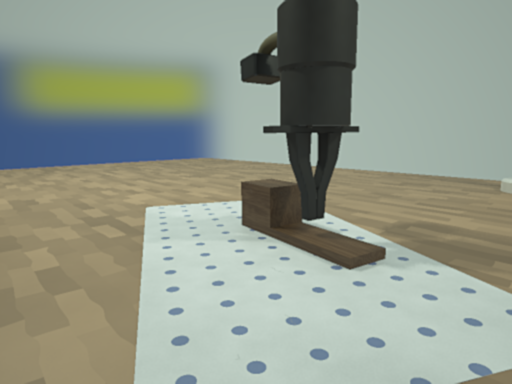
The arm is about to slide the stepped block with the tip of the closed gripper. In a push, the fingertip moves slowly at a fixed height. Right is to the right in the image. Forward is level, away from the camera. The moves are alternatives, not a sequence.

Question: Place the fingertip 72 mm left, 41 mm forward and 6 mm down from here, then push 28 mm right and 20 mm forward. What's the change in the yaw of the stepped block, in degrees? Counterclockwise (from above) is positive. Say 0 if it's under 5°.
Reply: -21

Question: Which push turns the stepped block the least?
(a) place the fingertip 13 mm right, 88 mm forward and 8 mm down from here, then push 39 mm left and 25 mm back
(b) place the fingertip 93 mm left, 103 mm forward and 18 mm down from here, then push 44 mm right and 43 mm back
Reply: (b)

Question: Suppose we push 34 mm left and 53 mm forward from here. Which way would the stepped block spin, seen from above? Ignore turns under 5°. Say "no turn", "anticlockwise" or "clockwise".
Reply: no turn

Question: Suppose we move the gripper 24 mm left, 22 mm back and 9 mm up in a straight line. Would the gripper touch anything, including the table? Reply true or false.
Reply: false

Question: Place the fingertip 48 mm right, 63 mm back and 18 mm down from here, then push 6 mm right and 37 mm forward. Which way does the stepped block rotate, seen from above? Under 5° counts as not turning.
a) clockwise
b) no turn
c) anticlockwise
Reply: c

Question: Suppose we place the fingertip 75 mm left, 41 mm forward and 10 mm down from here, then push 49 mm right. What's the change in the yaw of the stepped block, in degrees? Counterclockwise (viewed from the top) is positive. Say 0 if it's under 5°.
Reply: -16

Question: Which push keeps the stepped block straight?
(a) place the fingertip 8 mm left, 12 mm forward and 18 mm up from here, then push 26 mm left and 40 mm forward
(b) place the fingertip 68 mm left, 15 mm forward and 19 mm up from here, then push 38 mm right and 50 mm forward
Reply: (a)

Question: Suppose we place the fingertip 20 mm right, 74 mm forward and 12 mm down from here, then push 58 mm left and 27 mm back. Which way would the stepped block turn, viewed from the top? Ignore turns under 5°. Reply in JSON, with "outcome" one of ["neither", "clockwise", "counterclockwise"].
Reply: {"outcome": "counterclockwise"}

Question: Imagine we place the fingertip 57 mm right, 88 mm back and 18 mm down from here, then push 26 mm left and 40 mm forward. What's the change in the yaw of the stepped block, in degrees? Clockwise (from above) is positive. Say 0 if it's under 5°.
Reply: 0

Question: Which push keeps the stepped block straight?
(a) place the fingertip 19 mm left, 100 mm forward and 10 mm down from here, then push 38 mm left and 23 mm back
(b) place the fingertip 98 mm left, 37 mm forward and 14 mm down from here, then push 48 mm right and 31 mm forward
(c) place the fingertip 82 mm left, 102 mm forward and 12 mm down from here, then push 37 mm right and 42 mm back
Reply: (c)

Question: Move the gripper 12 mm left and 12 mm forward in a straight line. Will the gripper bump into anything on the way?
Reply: No

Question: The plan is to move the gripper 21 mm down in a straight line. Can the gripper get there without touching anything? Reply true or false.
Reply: false
